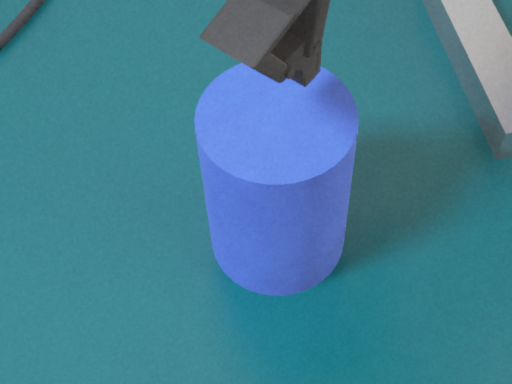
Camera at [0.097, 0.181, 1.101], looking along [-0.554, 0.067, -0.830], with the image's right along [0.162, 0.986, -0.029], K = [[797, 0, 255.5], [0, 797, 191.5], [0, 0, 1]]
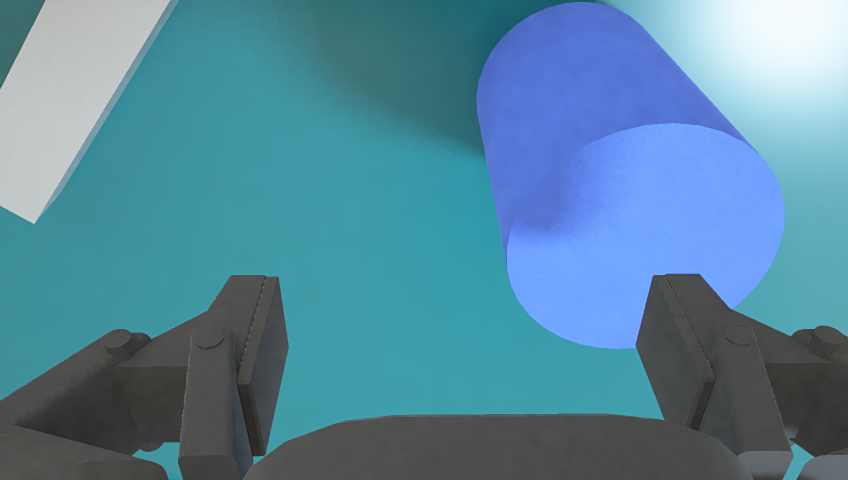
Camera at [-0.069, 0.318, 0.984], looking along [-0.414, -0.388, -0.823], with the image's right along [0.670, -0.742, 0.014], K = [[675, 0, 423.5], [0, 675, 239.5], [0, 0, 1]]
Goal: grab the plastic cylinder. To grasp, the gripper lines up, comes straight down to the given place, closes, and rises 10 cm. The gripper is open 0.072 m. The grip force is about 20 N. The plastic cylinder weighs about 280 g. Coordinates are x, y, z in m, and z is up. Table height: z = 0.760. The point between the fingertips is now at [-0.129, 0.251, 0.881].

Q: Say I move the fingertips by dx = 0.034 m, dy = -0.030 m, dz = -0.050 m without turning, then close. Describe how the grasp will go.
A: It's held firmly, and lifts cleanly.

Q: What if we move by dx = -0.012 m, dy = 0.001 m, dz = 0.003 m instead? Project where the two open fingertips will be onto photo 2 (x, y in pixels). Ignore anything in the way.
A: [241, 353] and [595, 351]

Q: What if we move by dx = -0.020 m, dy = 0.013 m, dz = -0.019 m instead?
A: [200, 280] and [516, 279]

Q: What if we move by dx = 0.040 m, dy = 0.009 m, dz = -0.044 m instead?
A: [388, 61] and [707, 61]

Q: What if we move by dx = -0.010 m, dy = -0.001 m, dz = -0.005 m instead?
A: [264, 325] and [603, 323]

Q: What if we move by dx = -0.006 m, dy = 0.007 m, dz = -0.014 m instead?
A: [249, 269] and [581, 268]

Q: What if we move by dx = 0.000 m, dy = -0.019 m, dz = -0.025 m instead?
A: [365, 283] and [661, 281]

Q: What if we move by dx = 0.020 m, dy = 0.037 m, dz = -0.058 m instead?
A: [245, 23] and [548, 24]
